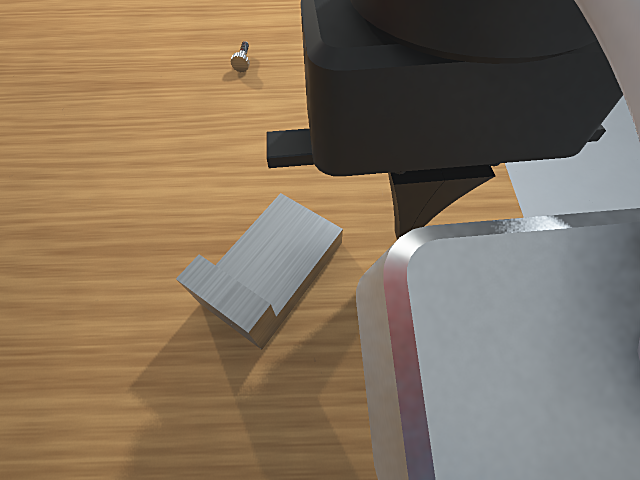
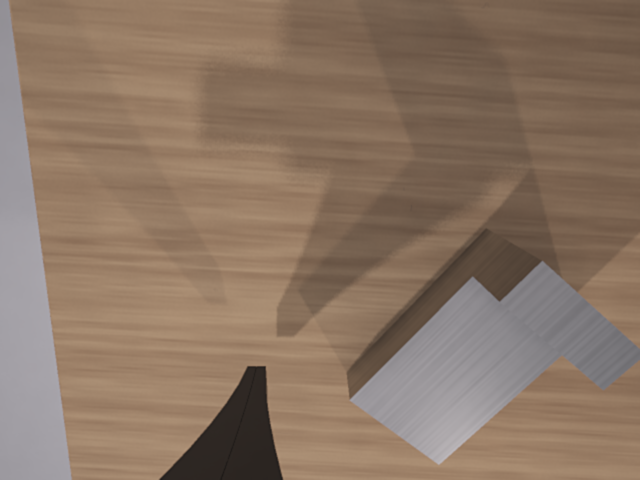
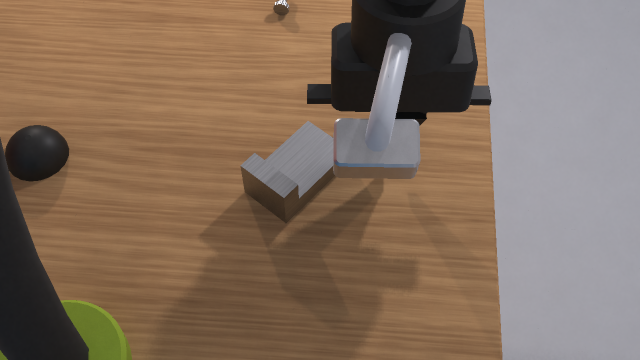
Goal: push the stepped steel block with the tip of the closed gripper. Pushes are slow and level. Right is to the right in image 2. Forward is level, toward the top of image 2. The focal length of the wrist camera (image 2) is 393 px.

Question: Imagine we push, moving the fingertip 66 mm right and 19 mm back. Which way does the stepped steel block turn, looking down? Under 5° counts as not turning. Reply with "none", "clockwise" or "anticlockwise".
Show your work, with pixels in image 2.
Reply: The push goes from (258, 376) to (441, 422).
In image 2, it goes mostly right.
The center of mass is at (477, 343).
The push's line passes below the center of mass.
Pushing right, below the center of mass, turns it counterclockwise.
Answer: anticlockwise
